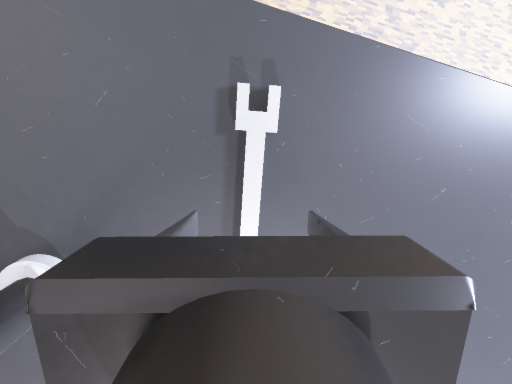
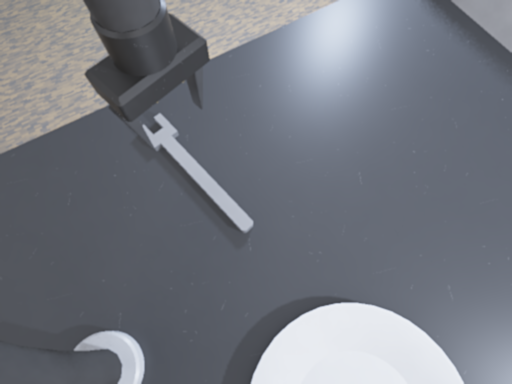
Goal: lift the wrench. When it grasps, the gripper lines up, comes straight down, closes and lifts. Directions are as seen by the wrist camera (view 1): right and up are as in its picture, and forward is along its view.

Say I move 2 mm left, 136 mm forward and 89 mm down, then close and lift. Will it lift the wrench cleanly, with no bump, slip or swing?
No.

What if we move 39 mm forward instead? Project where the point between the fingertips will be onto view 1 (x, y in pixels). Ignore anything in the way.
(253, 216)

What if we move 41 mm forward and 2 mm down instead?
(253, 217)

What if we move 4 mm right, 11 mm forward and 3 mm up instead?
(259, 215)

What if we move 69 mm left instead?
(152, 221)
